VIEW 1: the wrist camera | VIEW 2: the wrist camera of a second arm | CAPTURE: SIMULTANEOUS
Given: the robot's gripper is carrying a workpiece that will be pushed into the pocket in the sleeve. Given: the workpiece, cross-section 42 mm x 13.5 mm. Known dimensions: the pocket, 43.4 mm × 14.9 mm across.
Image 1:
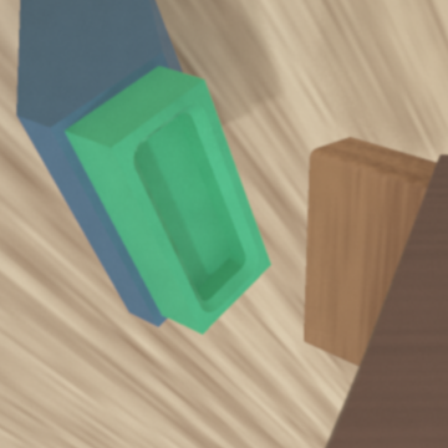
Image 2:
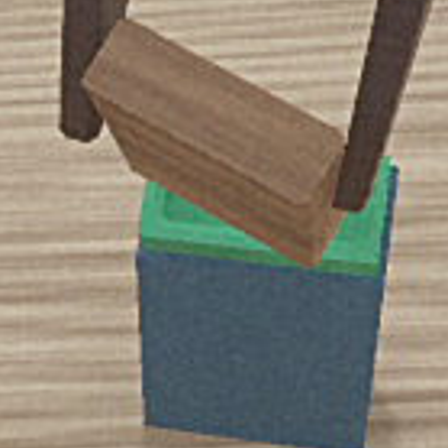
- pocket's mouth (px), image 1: (203, 215)
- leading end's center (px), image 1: (328, 242)
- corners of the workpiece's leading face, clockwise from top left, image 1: (309, 150), (354, 134), (344, 319), (303, 345)
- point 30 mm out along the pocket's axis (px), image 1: (316, 259)
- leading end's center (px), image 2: (235, 189)
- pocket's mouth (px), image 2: (263, 196)
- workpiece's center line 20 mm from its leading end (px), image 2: (226, 157)
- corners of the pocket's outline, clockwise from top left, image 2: (170, 152), (367, 174), (359, 241), (159, 217)
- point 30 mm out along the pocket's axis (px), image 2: (252, 152)
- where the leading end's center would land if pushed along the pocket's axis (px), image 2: (247, 225)
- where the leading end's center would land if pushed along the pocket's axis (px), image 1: (229, 204)

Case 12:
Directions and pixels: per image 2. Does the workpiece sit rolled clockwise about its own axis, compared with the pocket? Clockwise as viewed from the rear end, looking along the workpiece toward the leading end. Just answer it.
yes

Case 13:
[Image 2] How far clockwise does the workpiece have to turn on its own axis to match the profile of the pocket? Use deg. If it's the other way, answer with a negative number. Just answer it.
-22

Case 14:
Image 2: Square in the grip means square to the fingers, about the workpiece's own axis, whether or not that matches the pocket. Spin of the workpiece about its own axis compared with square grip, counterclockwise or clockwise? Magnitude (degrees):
14° clockwise

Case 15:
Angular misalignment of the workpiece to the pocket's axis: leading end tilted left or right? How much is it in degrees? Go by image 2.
0°

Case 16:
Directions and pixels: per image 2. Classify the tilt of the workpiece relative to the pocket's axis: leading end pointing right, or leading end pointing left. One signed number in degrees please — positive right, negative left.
0

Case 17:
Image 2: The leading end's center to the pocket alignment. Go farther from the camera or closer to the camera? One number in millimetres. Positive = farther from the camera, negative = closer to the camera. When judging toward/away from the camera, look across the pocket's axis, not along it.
5.2
